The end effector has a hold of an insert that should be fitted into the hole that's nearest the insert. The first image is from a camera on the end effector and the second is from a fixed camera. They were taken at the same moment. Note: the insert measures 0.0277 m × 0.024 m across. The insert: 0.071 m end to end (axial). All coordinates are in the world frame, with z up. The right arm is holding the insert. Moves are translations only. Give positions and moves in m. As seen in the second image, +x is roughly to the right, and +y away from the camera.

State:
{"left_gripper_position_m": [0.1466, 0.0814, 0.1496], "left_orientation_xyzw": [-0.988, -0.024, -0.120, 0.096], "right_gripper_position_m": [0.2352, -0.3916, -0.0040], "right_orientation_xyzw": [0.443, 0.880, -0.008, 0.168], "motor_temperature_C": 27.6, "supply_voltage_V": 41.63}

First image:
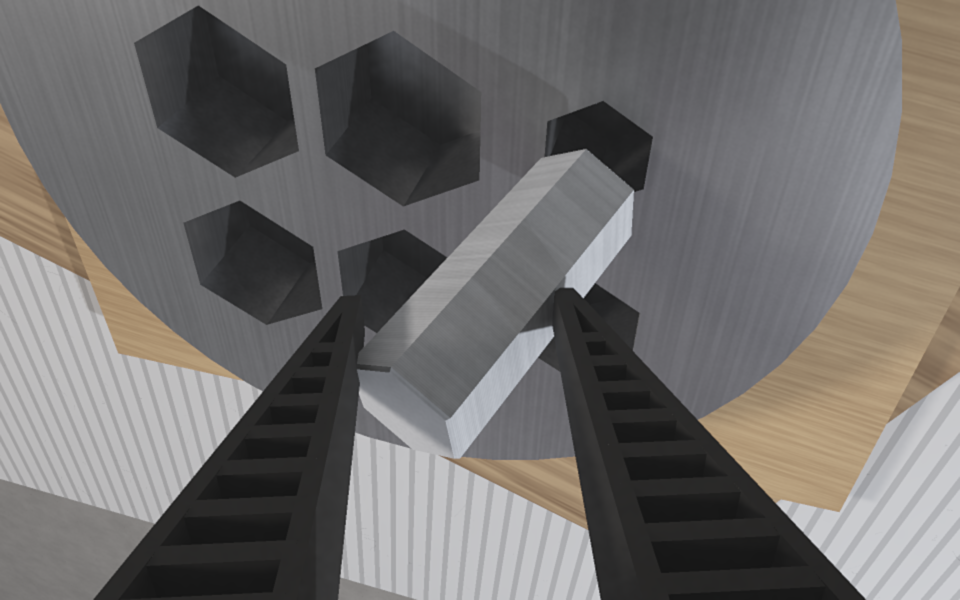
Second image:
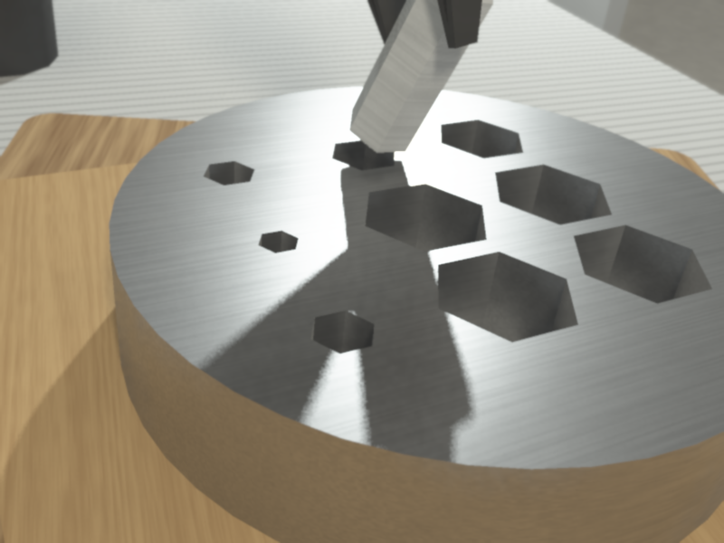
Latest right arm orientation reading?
[0.443, 0.880, -0.008, 0.168]
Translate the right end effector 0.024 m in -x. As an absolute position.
[0.2112, -0.3916, -0.0040]
